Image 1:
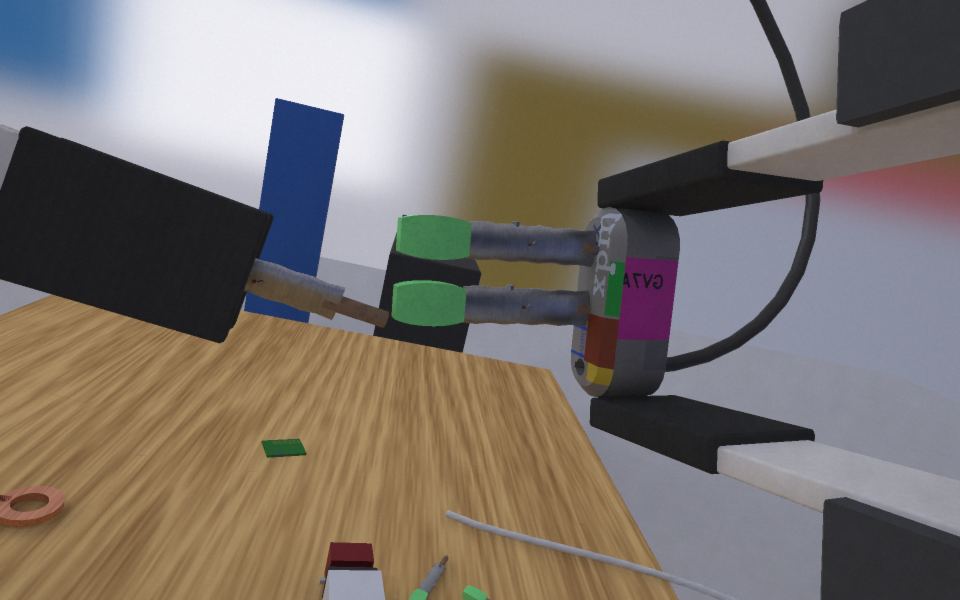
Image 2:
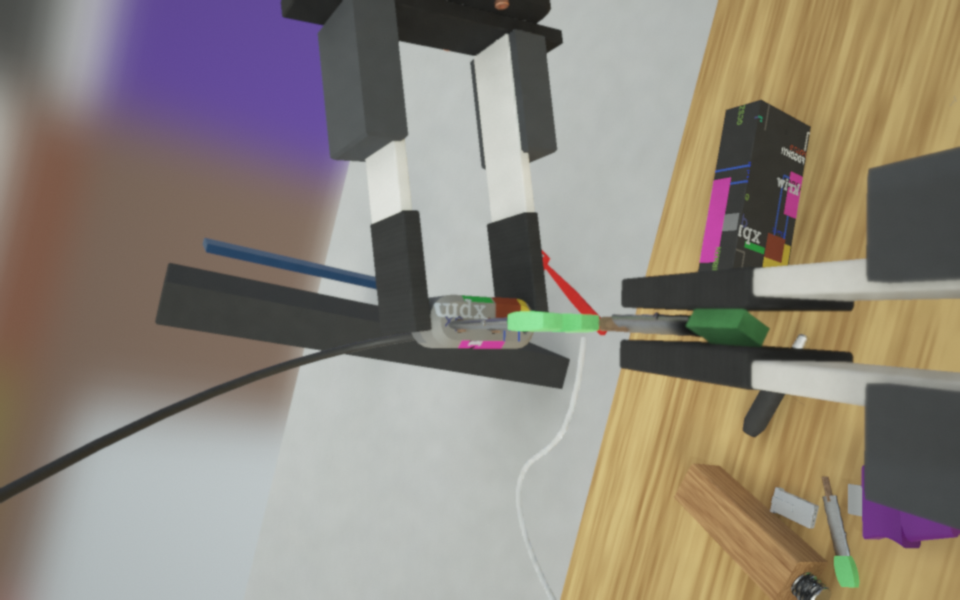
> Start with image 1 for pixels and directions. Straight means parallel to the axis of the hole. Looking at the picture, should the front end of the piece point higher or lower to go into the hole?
higher

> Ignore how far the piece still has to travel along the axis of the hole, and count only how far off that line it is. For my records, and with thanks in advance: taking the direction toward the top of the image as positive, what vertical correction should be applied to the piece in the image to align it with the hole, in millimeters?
-9.8 mm

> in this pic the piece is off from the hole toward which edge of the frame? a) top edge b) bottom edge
a

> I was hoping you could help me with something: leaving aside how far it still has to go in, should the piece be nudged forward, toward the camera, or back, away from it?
back

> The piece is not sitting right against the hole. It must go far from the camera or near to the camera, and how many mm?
Far from the camera, by 2.1 mm.

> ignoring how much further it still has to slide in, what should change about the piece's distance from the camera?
make it farther
